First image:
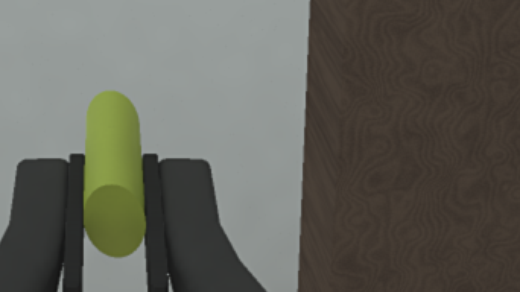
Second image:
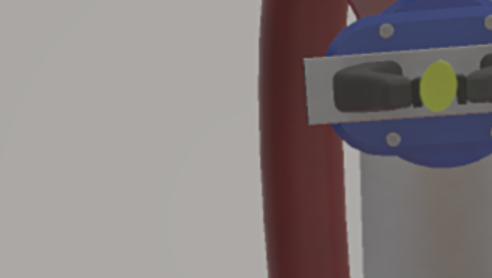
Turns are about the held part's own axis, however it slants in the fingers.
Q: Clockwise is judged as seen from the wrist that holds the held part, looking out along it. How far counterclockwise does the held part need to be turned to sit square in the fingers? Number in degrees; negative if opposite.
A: -10.2
